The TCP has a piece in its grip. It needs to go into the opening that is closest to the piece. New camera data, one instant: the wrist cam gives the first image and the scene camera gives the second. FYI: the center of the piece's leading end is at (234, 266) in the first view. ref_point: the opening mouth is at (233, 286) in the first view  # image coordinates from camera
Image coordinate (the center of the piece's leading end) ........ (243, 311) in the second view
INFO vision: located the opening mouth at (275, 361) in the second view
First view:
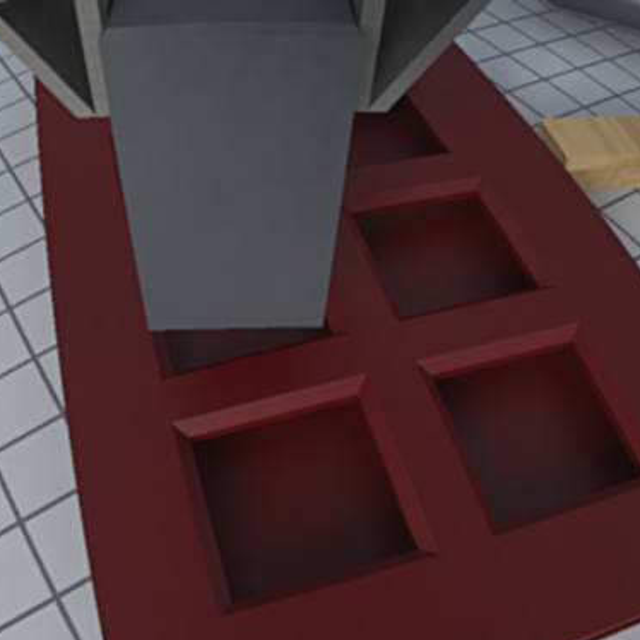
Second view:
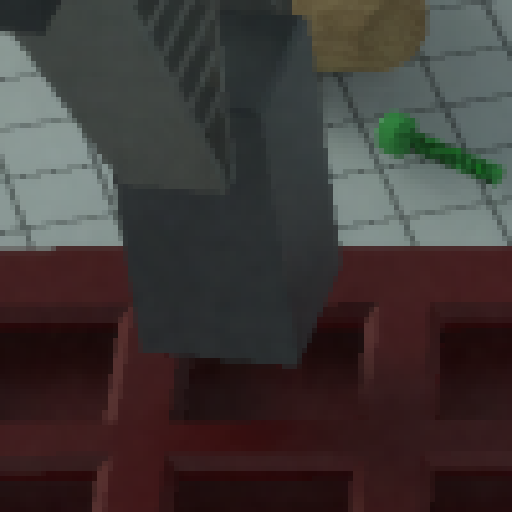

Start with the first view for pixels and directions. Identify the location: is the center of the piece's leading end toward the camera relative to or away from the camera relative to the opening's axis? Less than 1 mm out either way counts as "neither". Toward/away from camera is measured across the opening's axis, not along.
toward
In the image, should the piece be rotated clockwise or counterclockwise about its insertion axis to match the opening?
counterclockwise
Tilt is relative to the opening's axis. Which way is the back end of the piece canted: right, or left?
It's canted right.
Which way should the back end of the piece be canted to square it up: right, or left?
It should be canted left.
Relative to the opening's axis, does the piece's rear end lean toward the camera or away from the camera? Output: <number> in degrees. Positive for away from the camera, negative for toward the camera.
-3
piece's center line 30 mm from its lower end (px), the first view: (231, 59)
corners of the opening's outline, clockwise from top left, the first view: (144, 252), (287, 218), (333, 326), (171, 366)
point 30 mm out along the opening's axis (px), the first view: (208, 98)
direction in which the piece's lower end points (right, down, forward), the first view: [-0.02, 0.44, 0.90]
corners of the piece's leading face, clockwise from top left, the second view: (193, 258), (335, 271), (294, 366), (149, 353)
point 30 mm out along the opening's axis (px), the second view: (264, 161)
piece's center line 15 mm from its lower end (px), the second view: (229, 216)
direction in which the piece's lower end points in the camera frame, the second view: [0.04, 0.80, 0.59]
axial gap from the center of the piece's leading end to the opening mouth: 7.6 mm
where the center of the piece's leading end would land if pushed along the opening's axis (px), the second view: (246, 361)
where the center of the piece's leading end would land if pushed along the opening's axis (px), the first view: (239, 305)
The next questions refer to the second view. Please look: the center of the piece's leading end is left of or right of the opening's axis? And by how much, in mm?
left, 3.5 mm
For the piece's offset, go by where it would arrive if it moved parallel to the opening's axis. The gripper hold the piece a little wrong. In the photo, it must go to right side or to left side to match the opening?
Right side
